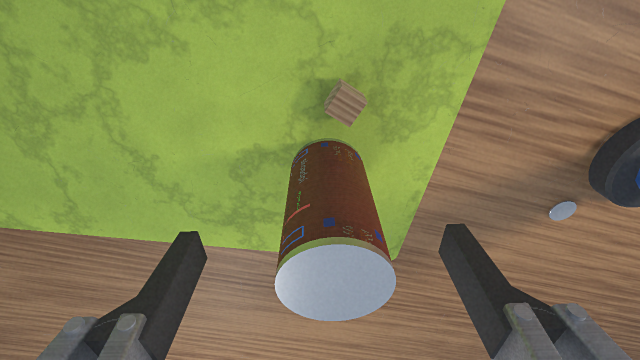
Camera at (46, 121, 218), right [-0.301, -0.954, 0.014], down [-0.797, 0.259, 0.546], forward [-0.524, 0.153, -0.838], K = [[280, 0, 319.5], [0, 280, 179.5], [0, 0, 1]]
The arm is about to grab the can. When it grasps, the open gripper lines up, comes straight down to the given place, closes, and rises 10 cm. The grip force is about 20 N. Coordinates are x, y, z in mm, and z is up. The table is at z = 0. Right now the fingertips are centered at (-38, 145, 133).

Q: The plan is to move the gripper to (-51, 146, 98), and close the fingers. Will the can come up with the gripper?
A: No

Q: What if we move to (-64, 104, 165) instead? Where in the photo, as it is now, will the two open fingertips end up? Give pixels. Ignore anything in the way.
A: (312, 335) and (596, 327)

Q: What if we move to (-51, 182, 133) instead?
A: (147, 282) and (363, 276)

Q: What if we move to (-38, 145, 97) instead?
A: (226, 194) and (415, 189)

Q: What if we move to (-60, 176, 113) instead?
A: (185, 258) and (371, 253)
